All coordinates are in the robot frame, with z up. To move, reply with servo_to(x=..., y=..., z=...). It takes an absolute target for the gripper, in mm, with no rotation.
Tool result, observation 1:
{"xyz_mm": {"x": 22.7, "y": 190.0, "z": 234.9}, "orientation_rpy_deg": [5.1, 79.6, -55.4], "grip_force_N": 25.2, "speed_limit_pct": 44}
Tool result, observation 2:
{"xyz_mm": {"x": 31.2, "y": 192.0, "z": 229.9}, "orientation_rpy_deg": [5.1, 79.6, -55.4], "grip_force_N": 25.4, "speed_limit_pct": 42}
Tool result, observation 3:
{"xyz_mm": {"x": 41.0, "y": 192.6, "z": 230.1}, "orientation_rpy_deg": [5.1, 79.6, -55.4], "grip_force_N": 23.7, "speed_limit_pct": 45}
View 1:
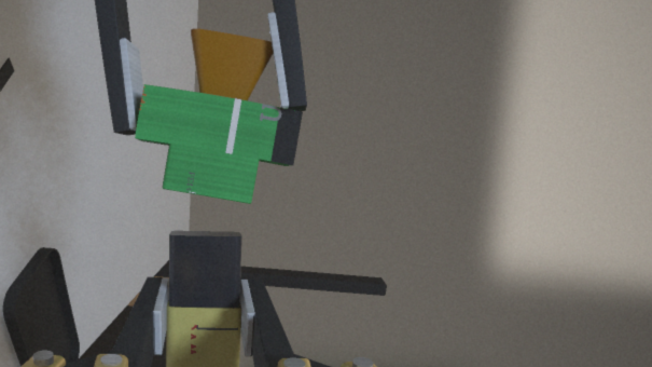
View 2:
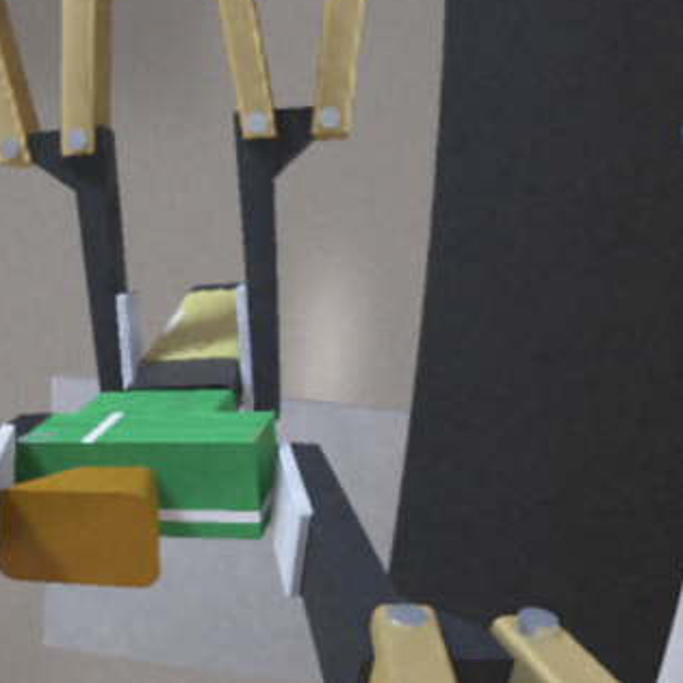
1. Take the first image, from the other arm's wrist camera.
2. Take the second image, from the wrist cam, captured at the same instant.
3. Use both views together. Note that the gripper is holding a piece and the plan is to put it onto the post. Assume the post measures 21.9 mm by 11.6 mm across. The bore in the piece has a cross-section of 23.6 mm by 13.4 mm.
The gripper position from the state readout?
{"x": 41.0, "y": 192.6, "z": 230.1}

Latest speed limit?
45%
